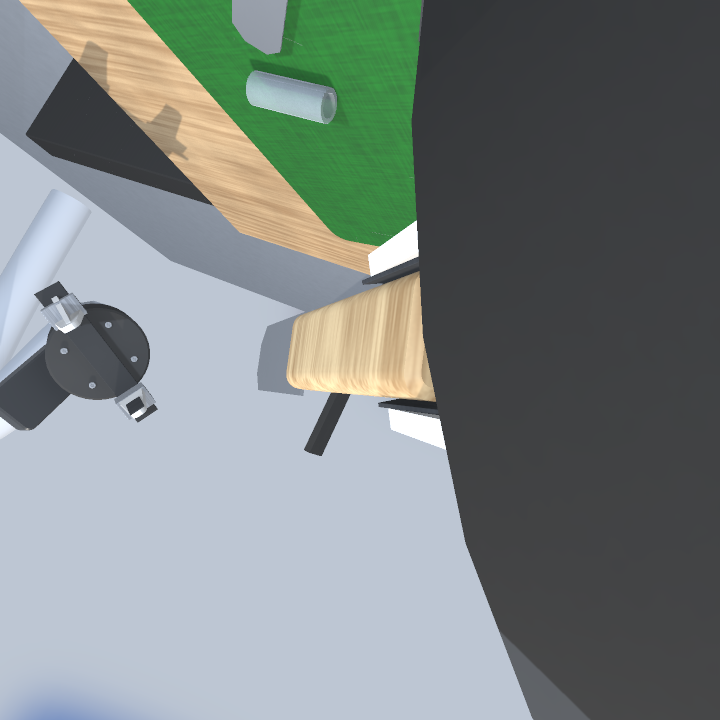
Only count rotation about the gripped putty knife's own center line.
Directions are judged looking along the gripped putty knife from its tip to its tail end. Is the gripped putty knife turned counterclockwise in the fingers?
Yes
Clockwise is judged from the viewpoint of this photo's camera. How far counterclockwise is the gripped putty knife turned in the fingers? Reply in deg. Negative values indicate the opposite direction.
-16
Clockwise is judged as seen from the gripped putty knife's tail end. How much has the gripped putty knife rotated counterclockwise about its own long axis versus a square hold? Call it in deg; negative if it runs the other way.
-16
